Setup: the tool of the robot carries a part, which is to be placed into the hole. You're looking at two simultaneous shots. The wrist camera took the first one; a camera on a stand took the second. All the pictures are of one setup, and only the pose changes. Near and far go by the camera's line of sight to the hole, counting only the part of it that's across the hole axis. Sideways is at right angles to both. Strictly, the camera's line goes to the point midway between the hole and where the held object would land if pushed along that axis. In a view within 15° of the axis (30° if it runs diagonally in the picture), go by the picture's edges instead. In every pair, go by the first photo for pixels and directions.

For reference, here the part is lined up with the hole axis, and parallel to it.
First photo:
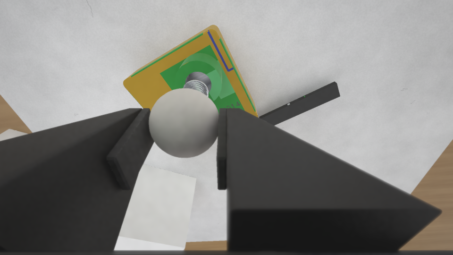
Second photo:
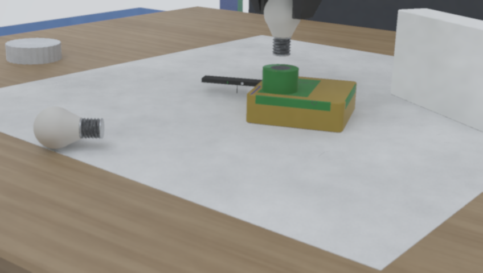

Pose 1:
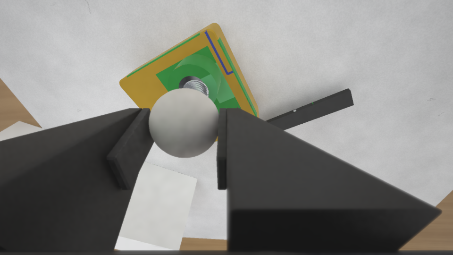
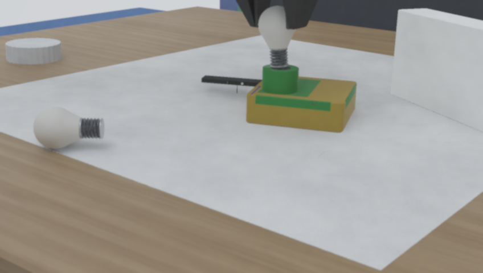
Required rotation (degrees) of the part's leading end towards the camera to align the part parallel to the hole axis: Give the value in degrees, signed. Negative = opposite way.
4

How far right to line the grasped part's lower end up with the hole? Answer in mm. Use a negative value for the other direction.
-2
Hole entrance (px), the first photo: (192,89)
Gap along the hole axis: 1 mm

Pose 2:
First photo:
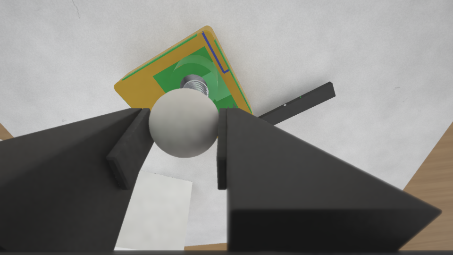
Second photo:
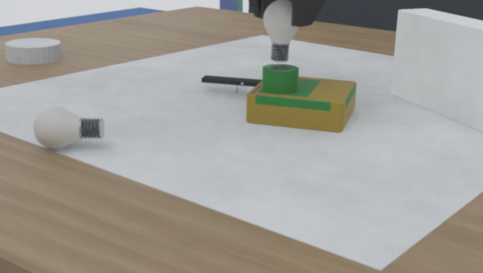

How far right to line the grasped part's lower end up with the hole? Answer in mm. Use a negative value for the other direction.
-1
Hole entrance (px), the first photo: (193,87)
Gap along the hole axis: 5 mm

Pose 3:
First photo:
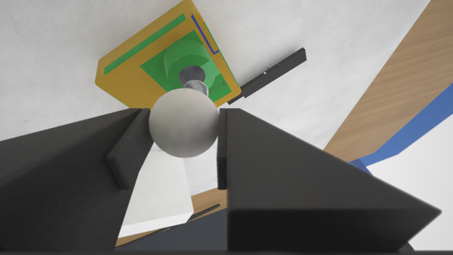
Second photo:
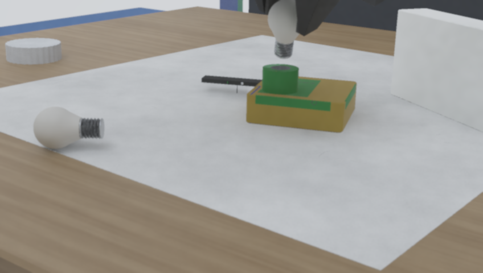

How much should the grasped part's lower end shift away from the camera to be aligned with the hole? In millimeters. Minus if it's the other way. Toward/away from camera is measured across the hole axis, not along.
-1

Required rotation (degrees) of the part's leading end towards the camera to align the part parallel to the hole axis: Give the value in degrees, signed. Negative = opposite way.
20

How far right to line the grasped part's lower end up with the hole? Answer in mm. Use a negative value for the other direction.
1
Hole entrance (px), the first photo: (192,77)
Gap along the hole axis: 9 mm

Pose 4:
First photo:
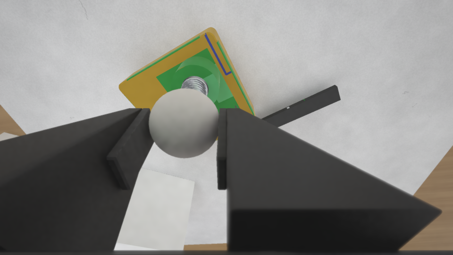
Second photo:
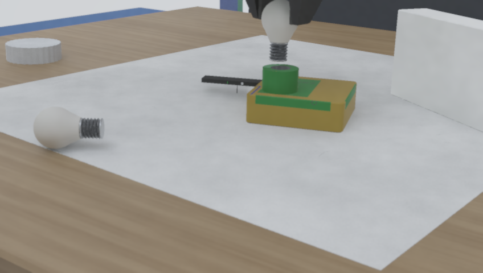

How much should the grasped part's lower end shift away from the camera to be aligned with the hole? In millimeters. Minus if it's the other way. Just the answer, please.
2

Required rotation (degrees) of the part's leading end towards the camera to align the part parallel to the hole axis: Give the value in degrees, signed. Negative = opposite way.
-2
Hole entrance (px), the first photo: (195,89)
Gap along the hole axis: 5 mm

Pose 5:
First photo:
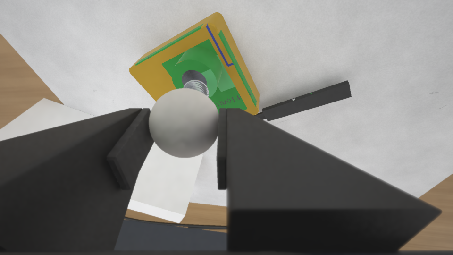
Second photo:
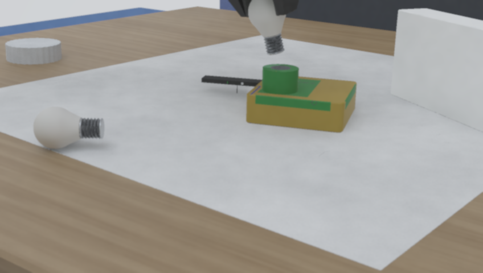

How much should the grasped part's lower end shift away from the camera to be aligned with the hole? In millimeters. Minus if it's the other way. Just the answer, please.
3

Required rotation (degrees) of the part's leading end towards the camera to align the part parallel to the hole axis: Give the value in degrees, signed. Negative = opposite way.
14

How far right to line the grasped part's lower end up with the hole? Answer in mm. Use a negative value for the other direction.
-3
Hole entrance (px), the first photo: (194,81)
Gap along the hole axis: 9 mm
